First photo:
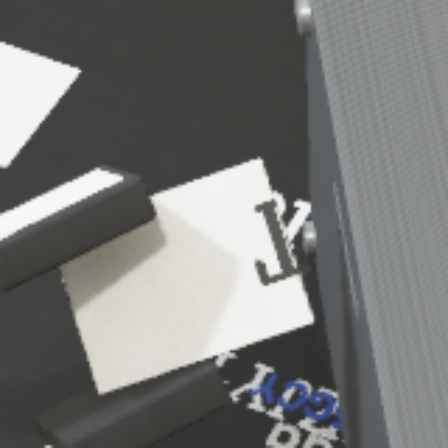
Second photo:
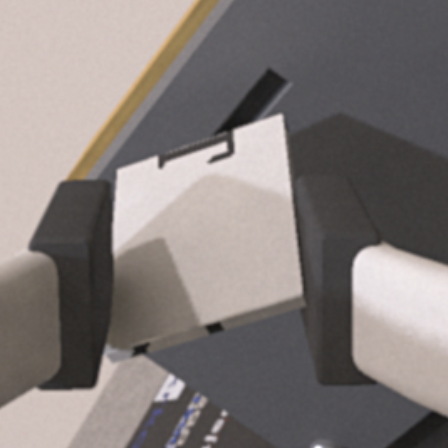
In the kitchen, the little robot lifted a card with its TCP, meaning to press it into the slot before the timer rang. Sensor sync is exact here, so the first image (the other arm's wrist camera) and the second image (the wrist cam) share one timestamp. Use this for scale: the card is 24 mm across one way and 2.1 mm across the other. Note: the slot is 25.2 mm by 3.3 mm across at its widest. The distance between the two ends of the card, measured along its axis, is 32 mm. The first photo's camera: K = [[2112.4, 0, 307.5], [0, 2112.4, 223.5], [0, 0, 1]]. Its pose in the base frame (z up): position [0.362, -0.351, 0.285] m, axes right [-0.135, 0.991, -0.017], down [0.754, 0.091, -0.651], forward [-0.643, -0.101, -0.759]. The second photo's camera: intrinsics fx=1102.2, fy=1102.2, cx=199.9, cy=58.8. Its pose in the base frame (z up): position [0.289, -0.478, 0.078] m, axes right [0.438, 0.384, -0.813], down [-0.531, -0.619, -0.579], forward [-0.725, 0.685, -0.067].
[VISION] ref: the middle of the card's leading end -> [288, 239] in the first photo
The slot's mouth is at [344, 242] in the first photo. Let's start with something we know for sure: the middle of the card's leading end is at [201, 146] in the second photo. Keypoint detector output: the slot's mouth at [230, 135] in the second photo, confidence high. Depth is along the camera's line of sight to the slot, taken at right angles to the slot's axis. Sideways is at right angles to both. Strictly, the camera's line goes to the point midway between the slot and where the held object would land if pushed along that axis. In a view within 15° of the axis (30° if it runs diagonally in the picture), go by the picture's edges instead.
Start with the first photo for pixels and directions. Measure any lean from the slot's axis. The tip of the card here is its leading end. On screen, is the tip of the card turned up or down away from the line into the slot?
up
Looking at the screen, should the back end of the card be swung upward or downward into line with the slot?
upward
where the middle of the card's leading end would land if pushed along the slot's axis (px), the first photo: [345, 233]
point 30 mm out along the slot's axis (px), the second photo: [170, 267]
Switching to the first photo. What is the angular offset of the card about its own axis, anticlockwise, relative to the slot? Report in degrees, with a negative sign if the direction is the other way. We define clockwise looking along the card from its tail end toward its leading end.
-35
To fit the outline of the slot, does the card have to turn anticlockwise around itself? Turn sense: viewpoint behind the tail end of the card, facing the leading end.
yes
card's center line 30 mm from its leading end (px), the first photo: [88, 308]
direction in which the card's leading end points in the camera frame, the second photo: [-0.01, -0.57, 0.82]
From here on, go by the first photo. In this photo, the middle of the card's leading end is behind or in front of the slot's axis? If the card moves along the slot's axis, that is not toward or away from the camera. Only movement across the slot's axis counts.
in front
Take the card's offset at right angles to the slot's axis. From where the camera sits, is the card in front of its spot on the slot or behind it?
in front
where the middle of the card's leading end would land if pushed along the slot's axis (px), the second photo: [216, 116]
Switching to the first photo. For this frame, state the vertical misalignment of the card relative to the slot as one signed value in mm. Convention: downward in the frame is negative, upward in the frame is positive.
+1.1 mm
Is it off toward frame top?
Yes
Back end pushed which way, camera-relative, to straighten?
Toward the camera.
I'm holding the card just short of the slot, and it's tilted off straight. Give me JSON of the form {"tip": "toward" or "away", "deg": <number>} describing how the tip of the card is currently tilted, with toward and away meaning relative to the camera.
{"tip": "toward", "deg": 11}
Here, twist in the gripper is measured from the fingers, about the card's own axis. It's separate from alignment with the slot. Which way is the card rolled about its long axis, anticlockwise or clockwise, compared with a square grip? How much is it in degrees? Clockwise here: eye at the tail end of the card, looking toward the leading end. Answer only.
anticlockwise, 22°
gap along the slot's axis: 8.0 mm
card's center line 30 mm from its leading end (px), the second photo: [204, 316]
